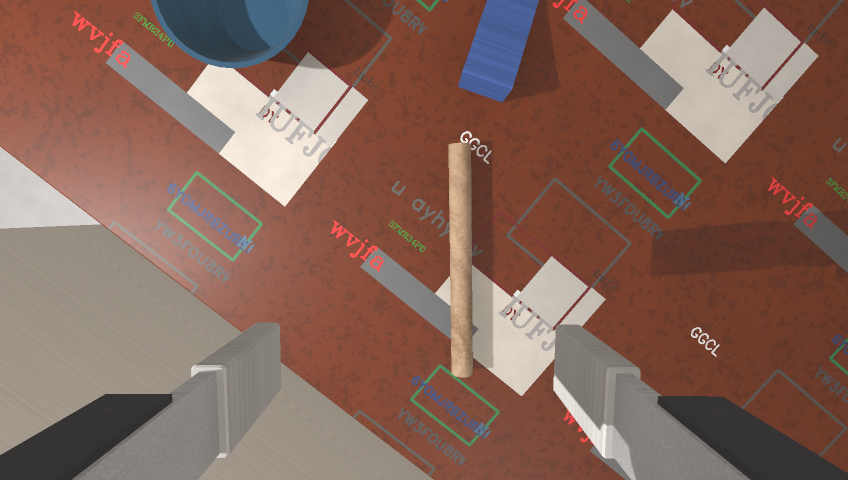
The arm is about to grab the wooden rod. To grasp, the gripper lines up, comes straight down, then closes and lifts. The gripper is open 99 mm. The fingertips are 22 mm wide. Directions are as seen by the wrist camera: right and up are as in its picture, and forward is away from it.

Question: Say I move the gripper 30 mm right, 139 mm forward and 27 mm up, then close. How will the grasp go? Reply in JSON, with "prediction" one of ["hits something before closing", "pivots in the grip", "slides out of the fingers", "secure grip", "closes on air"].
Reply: {"prediction": "secure grip"}
